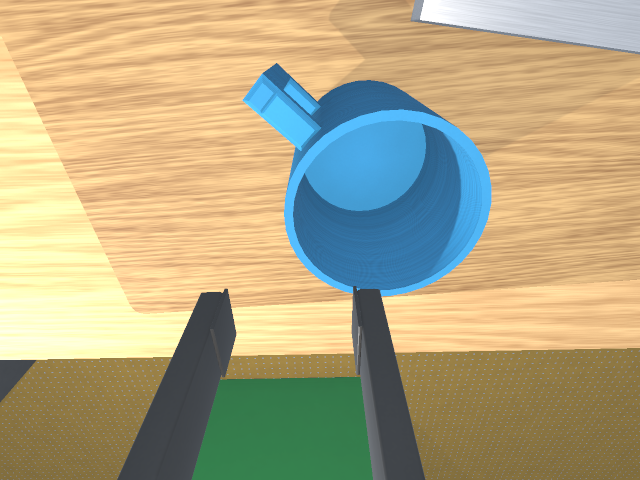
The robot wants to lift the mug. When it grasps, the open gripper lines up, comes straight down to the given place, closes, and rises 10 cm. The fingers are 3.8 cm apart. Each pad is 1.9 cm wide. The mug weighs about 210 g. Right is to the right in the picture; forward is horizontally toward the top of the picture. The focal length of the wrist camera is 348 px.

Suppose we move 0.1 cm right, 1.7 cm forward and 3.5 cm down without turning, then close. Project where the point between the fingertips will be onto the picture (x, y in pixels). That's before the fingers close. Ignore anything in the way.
[299, 212]

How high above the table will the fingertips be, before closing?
8.6 cm

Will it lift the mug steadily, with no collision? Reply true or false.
false

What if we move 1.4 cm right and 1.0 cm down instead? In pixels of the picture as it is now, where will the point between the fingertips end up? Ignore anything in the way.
[336, 290]

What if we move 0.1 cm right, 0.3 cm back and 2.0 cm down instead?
[298, 280]

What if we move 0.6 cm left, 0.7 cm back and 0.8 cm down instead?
[277, 310]

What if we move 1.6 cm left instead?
[241, 311]
